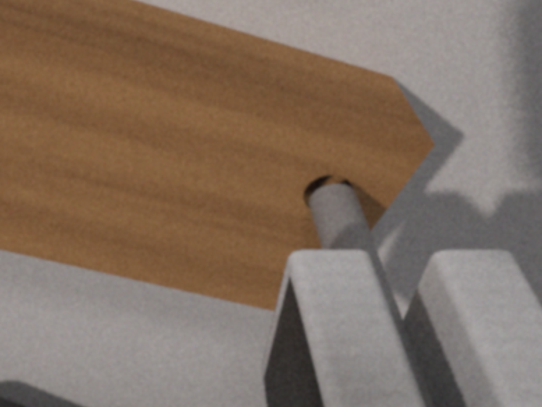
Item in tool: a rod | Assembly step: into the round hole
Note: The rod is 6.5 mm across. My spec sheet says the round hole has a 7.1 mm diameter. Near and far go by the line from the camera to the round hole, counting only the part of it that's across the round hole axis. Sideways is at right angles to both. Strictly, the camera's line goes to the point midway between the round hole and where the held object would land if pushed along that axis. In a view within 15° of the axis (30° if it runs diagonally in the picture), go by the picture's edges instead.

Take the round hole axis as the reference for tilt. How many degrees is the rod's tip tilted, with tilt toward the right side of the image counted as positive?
2°
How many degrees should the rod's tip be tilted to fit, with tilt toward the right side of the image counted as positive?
-2°
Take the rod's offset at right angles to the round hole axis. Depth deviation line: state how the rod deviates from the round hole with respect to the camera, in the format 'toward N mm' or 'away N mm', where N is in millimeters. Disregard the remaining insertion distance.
toward 1 mm
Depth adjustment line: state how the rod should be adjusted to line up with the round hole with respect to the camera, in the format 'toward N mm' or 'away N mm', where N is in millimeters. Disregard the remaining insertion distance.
away 1 mm
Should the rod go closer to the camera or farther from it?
Farther
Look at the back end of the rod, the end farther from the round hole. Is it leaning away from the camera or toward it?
Away
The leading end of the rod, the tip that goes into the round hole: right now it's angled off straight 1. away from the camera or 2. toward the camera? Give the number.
2
